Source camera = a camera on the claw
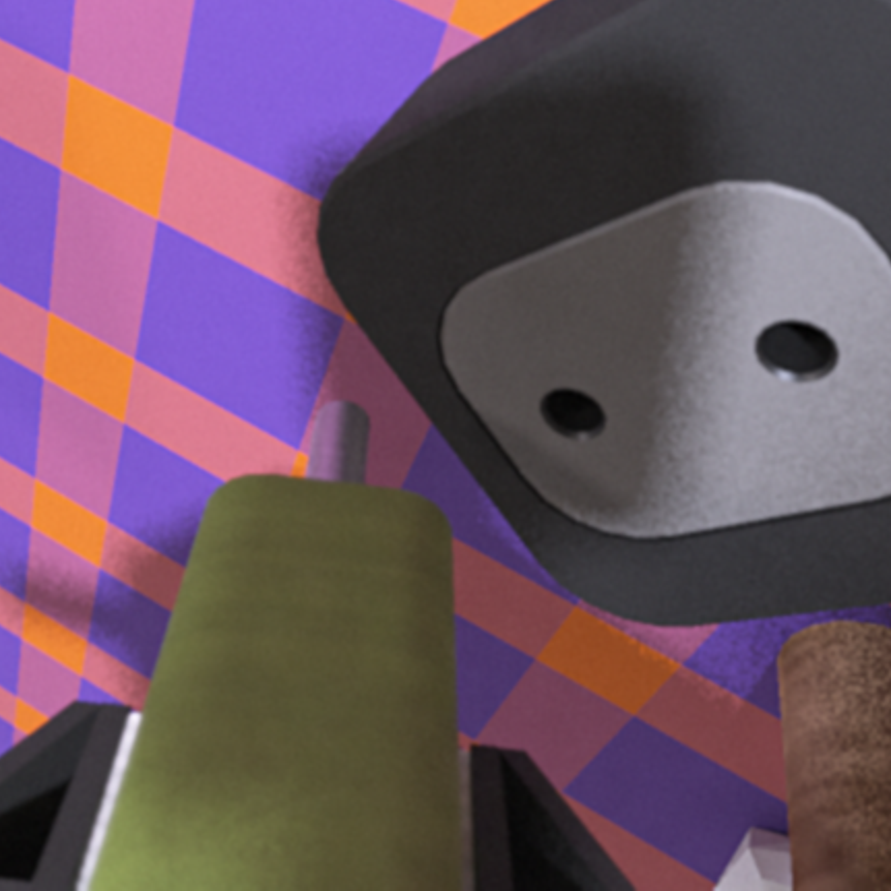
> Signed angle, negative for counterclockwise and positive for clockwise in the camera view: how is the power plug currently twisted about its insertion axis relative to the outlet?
-45.8°
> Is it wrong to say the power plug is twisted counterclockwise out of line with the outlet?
No
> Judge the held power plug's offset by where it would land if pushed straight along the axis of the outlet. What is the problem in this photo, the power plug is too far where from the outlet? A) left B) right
A
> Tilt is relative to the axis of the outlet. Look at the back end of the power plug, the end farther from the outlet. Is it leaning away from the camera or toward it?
Toward it
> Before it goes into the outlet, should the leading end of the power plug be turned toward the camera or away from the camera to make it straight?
toward
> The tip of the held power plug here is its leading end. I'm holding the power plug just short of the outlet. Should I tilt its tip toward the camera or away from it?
Toward the camera.
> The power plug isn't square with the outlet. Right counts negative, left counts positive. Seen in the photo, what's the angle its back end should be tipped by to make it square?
18.2°
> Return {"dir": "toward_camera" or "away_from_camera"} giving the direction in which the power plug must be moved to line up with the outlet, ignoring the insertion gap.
{"dir": "toward_camera"}
